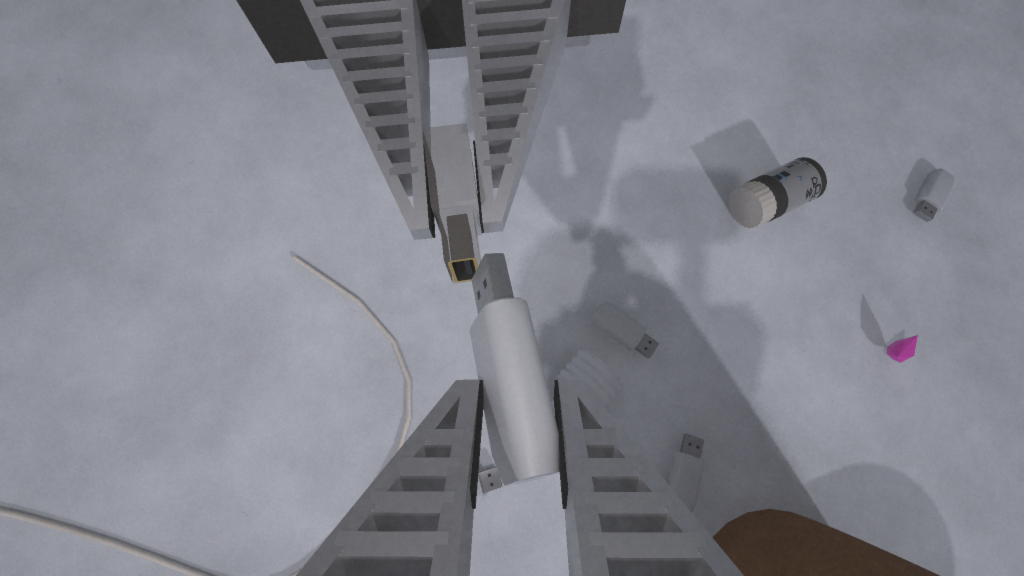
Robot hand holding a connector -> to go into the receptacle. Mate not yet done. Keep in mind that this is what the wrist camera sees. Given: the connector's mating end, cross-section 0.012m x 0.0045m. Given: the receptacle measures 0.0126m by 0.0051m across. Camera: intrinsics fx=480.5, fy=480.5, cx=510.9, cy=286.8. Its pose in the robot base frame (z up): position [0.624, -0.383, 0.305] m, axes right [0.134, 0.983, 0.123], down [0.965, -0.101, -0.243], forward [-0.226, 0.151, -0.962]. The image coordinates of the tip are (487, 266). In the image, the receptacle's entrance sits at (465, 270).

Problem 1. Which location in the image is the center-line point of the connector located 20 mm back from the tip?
(504, 350)

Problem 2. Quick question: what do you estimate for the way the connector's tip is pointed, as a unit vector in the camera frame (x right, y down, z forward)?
[-0.20, -0.89, 0.41]

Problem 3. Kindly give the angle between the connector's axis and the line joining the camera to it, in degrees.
62

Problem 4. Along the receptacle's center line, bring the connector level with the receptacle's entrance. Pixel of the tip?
(485, 253)

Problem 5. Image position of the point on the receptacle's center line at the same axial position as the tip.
(466, 283)

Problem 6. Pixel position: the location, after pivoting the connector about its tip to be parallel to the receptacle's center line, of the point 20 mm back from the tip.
(499, 353)

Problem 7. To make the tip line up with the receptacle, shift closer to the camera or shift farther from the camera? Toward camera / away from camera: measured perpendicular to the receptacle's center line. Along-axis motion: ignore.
farther

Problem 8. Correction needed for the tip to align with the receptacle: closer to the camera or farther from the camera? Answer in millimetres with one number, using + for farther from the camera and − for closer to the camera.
+8.7

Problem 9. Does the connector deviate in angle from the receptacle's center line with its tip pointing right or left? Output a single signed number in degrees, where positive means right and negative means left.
-3

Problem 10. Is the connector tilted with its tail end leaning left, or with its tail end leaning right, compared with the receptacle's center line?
right

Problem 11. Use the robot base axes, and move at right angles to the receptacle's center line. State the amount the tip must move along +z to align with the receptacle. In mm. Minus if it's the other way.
-9.1

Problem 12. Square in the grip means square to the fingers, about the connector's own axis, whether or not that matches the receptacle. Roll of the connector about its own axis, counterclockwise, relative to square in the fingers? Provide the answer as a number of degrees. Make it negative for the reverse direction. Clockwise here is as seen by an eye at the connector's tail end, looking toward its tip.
-19

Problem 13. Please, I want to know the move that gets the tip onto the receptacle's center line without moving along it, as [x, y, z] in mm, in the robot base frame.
[1.0, -4.4, -9.1]

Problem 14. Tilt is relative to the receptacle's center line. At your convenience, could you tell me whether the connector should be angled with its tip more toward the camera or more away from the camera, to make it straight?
Toward

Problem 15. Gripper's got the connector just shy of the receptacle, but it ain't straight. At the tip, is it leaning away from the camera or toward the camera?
Away

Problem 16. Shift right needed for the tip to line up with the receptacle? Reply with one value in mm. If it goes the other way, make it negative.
-5.2

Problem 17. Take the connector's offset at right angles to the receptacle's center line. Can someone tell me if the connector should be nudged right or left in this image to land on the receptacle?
It should be nudged left.

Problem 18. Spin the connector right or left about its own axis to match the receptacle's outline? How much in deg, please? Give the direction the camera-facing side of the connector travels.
20° left

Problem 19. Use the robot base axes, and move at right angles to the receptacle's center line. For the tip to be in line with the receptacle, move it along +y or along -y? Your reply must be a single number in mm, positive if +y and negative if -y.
-4.4

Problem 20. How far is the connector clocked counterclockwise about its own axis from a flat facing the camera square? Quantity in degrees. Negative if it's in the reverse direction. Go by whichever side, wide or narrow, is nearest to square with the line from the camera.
-21

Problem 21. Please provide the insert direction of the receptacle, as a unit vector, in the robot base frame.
[-0.99, 0.00, -0.11]
